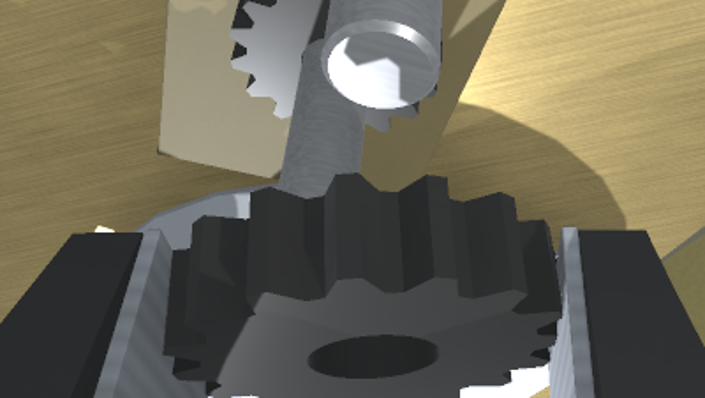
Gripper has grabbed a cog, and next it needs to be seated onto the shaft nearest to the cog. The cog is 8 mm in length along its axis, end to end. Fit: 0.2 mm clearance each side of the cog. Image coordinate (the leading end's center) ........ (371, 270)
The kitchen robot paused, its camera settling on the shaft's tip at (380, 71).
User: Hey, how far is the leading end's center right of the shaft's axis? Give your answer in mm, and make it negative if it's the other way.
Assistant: 0.8
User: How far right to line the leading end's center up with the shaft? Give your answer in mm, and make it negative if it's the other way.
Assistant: -0.8
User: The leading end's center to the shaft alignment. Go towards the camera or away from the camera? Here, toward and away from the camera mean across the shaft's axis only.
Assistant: towards
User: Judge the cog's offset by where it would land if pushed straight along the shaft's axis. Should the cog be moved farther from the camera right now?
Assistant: No
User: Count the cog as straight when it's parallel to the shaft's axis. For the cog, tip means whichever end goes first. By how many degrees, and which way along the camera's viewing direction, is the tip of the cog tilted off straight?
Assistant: 8° toward the camera
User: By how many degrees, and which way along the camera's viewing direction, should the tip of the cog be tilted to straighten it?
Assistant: 8° away from the camera
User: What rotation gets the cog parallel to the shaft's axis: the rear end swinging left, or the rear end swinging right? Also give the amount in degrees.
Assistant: 7 deg left
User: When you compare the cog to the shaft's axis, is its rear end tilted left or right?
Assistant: right
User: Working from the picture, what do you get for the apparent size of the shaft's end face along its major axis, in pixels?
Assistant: 104
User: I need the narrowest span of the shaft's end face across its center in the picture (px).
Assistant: 76
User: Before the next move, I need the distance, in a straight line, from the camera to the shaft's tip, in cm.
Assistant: 6.9 cm
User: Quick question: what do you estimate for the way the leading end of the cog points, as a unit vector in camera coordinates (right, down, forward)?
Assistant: [-0.11, -0.87, 0.47]
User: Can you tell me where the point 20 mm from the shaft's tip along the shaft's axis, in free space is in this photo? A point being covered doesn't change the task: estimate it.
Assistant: (360, 268)
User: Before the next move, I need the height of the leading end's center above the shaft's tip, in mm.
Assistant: 13.9
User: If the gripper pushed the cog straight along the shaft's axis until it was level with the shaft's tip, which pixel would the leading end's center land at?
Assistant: (382, 147)
